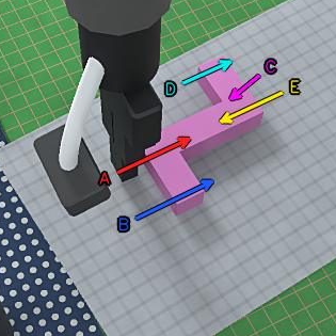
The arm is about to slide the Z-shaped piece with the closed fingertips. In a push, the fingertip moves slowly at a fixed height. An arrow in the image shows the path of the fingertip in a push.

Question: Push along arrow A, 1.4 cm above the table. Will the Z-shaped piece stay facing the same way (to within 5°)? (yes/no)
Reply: yes
